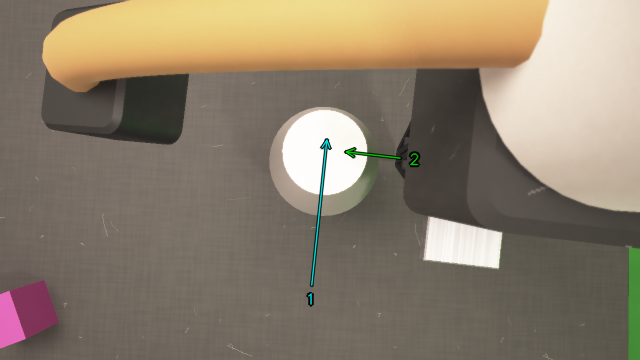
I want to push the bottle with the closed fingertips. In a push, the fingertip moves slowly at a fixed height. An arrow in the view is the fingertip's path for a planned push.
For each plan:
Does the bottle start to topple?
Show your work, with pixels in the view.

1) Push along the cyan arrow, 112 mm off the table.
Center of mass: [323, 166]
Path: [311, 285] to [326, 140]
The push is 112 mm up, and the edge of the base is 23 mm past the center of mass.
Tipping takes table friction over about 0.2, and most tables have more.
Answer: Yes
